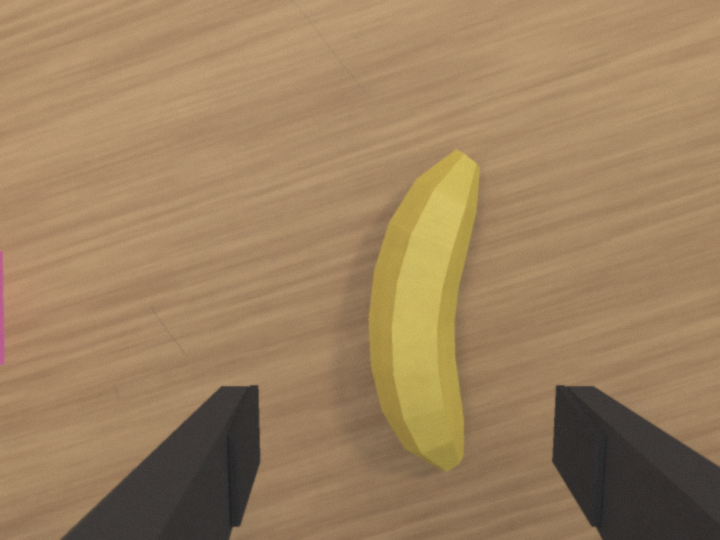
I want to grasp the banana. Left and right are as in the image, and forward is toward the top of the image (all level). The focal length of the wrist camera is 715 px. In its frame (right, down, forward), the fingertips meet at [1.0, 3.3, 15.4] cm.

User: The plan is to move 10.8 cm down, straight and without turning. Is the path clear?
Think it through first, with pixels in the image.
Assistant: Path of the gripper's tip: [406, 423] to [387, 309]
Height above the table: 10.2 cm to -0.6 cm
After 10.3 cm, a finger hits the table at [481, 289].
Answer: No.
